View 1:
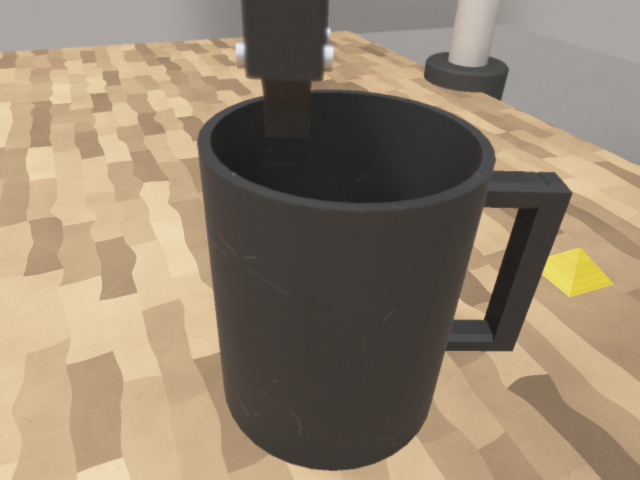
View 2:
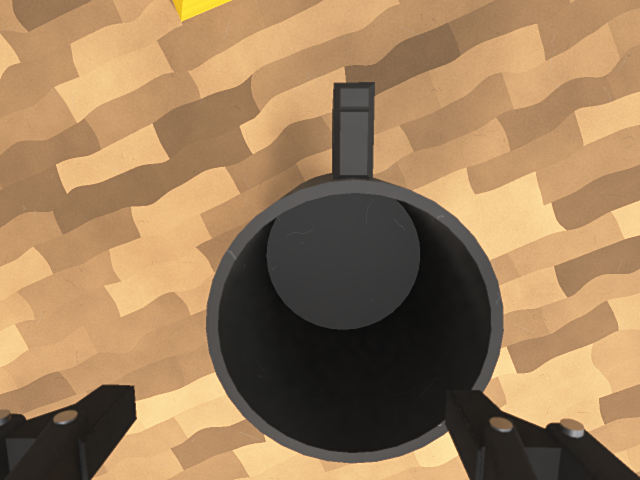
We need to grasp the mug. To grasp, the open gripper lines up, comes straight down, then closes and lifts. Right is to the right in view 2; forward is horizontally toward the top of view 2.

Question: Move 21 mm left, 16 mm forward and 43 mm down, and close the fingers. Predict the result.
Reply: It's held firmly, and lifts cleanly.

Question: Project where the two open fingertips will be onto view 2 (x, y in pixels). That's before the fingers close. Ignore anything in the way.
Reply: [126, 295] and [357, 297]

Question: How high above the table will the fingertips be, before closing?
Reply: 74 mm

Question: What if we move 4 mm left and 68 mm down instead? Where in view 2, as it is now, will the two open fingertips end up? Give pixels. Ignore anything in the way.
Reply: [196, 314] and [393, 317]

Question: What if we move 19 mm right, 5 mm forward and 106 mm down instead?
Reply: [263, 279] and [428, 281]

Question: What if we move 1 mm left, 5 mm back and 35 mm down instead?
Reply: [178, 361] and [416, 364]

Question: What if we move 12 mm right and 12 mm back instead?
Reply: [184, 444] and [490, 449]

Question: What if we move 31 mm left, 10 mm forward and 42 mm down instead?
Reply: [99, 311] and [328, 314]

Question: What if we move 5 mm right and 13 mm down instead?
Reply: [172, 380] and [452, 384]
